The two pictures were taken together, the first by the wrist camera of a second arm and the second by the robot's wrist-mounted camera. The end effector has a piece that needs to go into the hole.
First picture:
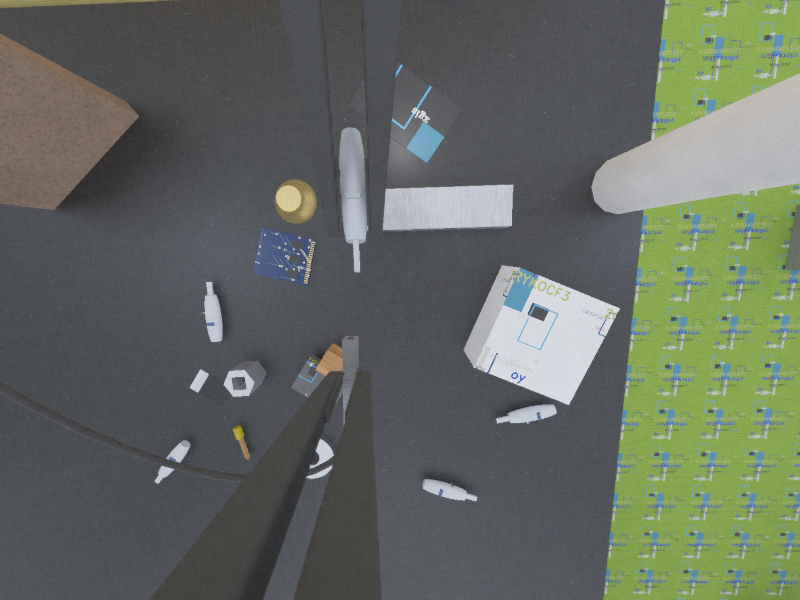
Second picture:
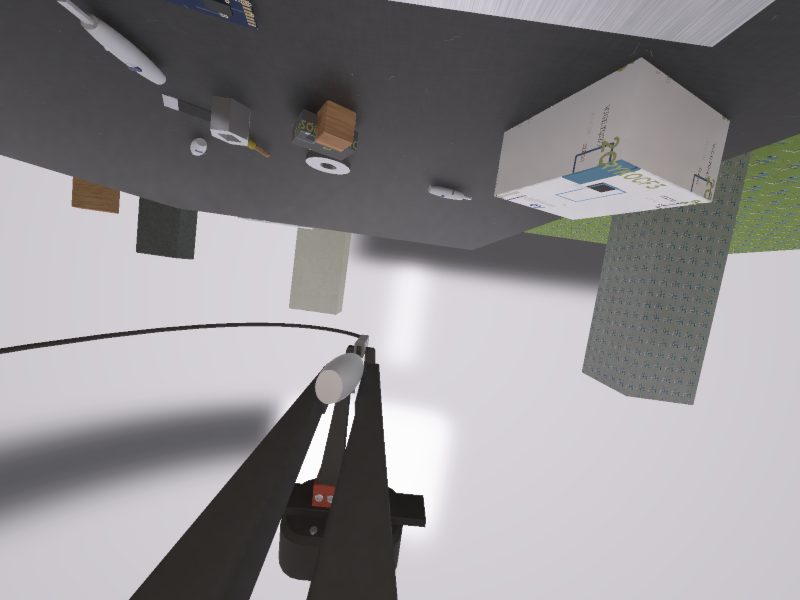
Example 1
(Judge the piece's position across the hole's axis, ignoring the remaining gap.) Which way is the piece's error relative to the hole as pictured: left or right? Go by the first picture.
Right
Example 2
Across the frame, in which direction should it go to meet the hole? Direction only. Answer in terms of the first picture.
left
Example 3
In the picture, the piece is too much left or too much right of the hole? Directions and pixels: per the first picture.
Too much right
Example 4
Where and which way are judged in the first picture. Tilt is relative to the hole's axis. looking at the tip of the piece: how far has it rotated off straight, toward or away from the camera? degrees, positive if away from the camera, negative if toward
-6°
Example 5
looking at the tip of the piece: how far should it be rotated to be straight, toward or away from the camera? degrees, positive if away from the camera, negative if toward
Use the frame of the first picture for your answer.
+6°
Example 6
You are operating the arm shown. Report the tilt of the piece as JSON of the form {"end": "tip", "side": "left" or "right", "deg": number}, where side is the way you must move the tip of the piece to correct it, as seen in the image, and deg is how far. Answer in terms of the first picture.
{"end": "tip", "side": "left", "deg": 2}
